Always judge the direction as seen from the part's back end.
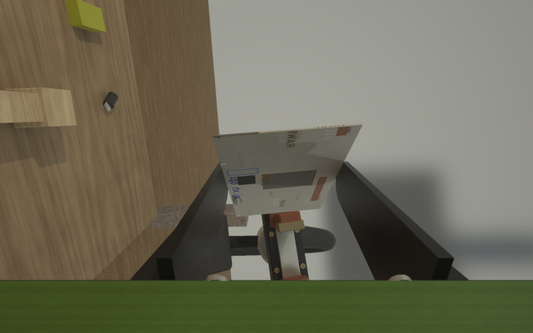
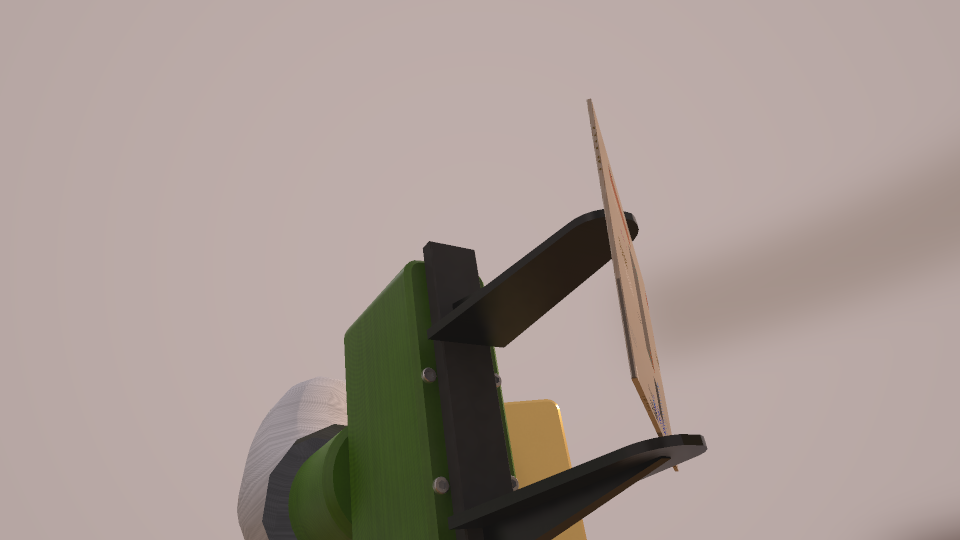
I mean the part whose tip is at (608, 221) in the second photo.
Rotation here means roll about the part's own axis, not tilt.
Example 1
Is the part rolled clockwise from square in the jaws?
No
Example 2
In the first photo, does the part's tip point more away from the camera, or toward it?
Away
